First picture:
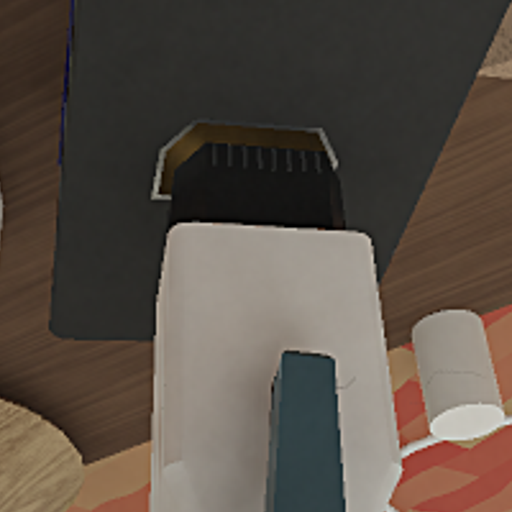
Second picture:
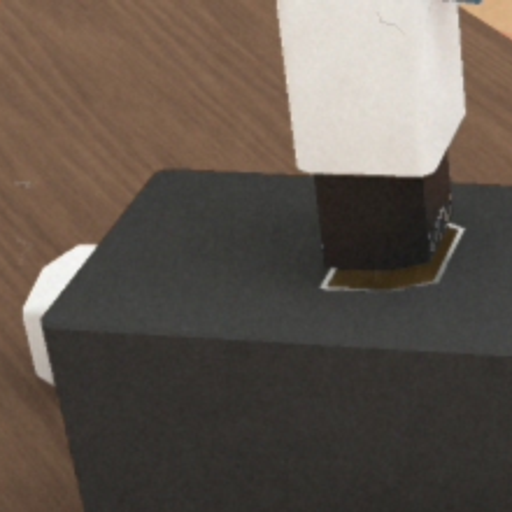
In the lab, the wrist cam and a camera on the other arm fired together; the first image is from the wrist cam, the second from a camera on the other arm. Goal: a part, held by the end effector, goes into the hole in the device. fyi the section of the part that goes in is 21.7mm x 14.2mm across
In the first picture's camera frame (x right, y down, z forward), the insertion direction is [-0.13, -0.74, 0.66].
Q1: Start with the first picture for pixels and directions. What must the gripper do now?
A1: Shift the part 0.9 mm left. Then slide it straight in.
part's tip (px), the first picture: (257, 181)
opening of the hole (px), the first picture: (248, 164)
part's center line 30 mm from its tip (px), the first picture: (267, 386)
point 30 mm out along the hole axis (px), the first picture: (265, 364)
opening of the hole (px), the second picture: (396, 252)
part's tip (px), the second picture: (393, 237)
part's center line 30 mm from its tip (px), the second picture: (372, 31)
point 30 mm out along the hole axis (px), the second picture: (374, 51)
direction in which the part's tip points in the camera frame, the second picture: [0.02, 0.81, 0.59]
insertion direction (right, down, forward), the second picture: [0.02, 0.79, 0.61]
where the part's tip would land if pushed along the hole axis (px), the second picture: (394, 255)
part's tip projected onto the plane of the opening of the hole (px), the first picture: (255, 165)
